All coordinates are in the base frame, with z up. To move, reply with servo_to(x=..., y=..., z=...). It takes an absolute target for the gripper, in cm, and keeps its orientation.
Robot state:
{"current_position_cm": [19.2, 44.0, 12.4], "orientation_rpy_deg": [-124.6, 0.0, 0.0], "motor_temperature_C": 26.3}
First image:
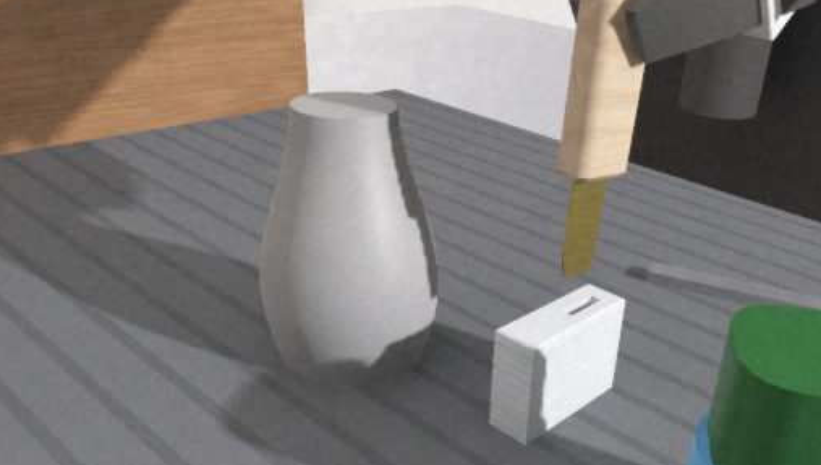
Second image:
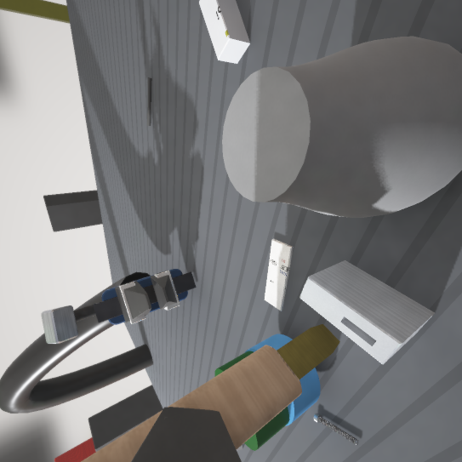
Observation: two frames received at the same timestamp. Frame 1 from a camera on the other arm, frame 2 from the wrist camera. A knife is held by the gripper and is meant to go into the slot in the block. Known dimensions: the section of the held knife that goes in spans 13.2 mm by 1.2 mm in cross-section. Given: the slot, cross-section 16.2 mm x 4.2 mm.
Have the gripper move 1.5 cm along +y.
servo_to(x=19.2, y=45.5, z=12.4)
